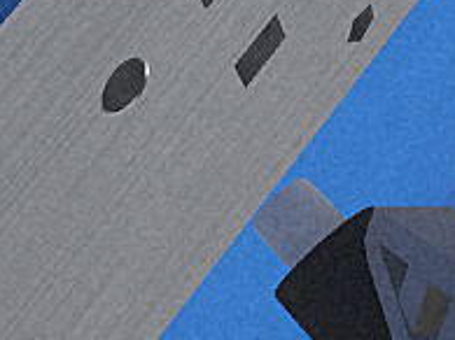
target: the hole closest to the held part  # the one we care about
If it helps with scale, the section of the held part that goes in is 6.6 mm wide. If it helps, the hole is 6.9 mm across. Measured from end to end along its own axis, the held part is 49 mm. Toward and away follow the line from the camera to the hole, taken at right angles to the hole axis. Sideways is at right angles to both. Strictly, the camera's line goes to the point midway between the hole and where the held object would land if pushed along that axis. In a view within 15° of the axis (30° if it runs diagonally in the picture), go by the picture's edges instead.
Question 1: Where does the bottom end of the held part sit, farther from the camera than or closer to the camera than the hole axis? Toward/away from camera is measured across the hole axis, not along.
closer
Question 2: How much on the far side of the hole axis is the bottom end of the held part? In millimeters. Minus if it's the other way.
-5.9
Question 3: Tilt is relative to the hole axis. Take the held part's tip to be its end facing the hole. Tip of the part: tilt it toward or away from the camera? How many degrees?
Away, 9°
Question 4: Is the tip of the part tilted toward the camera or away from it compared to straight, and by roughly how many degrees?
Toward the camera, 9°
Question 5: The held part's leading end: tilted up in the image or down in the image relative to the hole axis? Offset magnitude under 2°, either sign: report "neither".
up
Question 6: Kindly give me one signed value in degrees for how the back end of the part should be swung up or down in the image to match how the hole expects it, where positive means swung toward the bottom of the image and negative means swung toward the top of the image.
-13°
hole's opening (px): (125, 86)
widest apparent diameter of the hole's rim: 63 px
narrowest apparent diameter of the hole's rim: 33 px
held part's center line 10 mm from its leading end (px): (361, 291)
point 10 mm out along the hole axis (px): (194, 133)
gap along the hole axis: 23.6 mm
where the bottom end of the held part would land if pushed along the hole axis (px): (96, 77)
